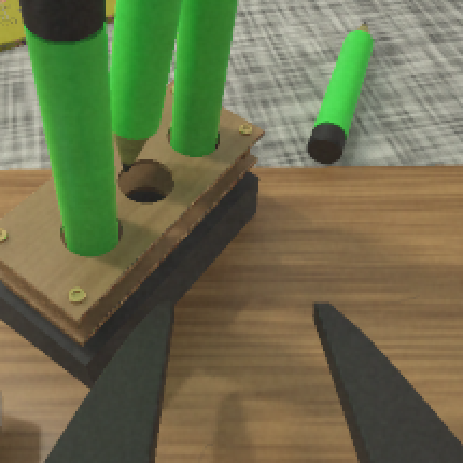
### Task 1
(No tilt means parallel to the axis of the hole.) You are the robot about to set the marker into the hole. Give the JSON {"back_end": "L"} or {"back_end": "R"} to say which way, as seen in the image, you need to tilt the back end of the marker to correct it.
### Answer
{"back_end": "L"}

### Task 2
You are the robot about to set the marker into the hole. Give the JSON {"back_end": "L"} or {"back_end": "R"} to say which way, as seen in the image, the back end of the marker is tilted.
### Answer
{"back_end": "R"}

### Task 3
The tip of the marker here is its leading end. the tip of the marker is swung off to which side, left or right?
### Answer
left

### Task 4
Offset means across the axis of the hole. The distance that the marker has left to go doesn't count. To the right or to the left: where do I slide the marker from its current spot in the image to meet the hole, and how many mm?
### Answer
To the right, 6.9 mm

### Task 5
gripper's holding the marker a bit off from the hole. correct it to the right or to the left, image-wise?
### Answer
to the right

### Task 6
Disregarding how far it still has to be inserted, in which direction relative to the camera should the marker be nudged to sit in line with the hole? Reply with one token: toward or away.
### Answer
toward

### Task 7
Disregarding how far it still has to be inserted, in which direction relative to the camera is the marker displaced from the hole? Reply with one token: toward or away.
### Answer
away

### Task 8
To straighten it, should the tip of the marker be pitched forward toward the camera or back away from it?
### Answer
The tip should be pitched back away from the camera.

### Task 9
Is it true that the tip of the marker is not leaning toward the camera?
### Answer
No
